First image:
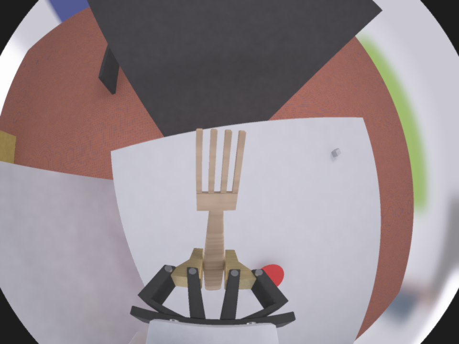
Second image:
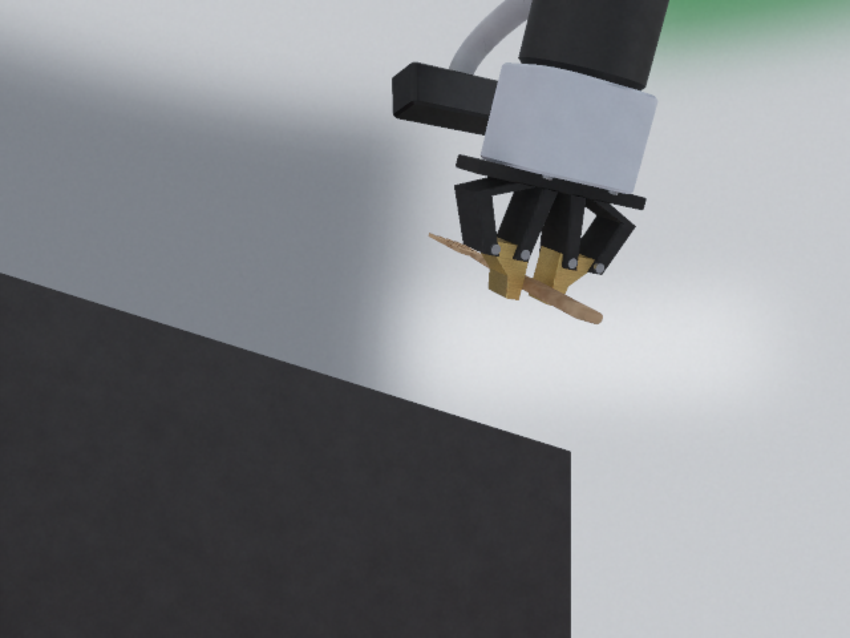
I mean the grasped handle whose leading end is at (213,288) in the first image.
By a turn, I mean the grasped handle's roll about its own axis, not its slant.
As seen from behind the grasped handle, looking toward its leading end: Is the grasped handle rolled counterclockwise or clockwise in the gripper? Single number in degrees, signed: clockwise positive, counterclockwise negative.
-6
